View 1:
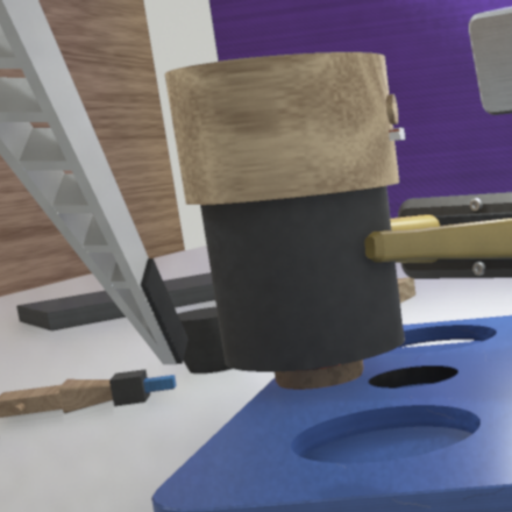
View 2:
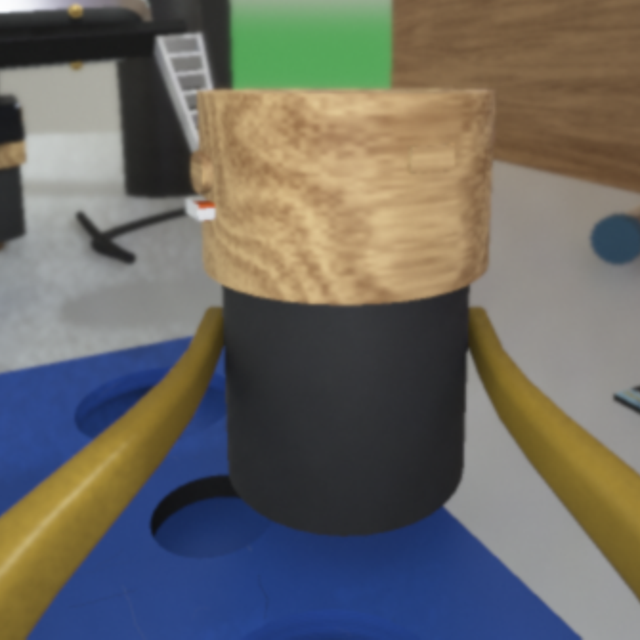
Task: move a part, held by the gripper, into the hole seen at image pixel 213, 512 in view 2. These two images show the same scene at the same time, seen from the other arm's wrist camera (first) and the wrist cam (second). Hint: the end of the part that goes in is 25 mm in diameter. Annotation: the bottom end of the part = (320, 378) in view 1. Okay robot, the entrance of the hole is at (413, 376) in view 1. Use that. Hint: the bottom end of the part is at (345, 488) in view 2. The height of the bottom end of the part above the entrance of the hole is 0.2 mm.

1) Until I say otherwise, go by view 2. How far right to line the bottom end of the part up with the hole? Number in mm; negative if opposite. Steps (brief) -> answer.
Tip at (345, 488), hole at (213, 512)
Gap along the axis ≈ 0.2 mm
Pushed straight in, it lands at (345, 489)
Its miss has a component of 132.6 px right
Scale that way ≈ 4.74 px/mm
Offset = 132.6 / 4.74 = 28.0 mm
Answer: -28.0
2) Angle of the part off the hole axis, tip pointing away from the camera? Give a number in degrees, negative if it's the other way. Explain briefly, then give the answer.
Tip at (345, 488)
50 mm back along its center line: (345, 267)
If it were straight, that would be at (345, 267)
The difference has a component of 0.0 px away from the camera
At about 1.52 px/mm, that's 0.0 / 1.52 = 0.0 mm
Its tail end leans asin(0.0 / 50) = 0° that way
Answer: 0
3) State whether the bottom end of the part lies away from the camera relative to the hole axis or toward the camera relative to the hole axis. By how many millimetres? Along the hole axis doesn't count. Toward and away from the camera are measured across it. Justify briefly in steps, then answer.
View 2: tip at (345, 488), hole at (213, 512)
View 1: tip at (320, 378), hole at (413, 376)
Let g be the gap along the axis, d the offset away from view 2's camera, and s the offset to the right in view 2
s ≈ 28.0 mm
In view 2 it looks 0.8 mm out along the axis: 0.81 g + 0.59 d - 0.07 s = 0.8
In view 1 it looks 2.5 mm out along the axis: 0.97 g - 0.2 d + 0.12 s = 2.5
Solving: g = 0.1 mm, d = 4.6 mm
Answer: Away, 4.6 mm
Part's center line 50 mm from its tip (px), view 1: (295, 202)
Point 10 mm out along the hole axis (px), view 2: (212, 468)
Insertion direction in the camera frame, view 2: [0.00, 0.99, 0.16]
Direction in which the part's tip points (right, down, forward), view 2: [0.00, 0.99, 0.16]
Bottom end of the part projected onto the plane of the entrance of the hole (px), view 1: (320, 379)
